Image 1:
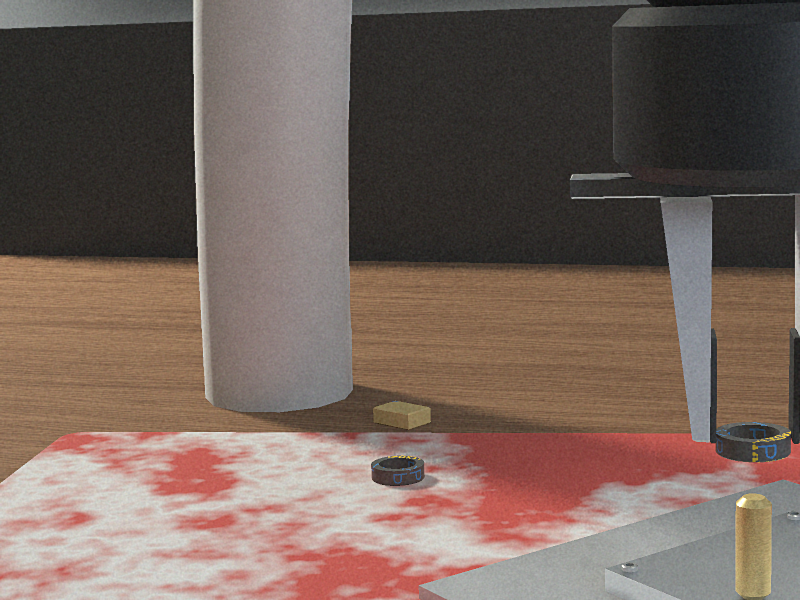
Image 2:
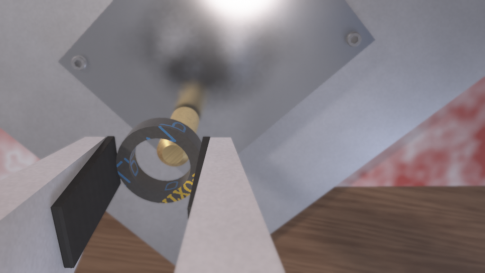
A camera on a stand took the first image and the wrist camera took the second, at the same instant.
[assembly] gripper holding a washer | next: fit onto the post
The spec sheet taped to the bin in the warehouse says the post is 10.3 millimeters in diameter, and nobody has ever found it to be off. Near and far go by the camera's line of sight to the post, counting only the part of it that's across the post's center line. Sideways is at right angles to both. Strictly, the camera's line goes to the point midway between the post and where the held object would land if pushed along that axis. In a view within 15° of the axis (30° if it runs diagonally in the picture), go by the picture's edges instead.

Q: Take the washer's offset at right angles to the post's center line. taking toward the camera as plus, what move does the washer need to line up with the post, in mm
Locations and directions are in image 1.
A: +5.6 mm
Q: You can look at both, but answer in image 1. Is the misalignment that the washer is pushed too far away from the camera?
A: Yes
